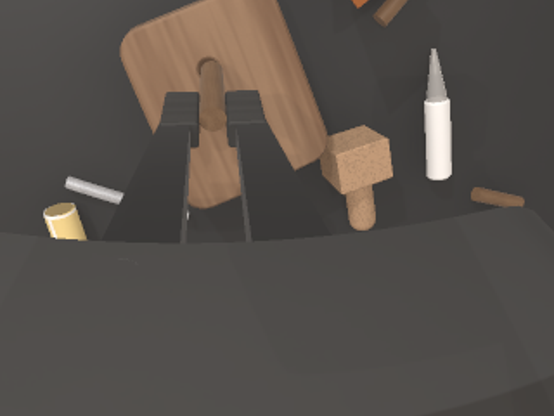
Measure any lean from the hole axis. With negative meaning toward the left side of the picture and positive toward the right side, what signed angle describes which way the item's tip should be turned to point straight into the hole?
-7°
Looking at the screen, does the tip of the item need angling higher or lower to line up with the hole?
Lower
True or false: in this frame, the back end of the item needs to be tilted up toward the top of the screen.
True
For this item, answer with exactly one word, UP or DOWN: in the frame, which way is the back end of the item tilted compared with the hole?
DOWN
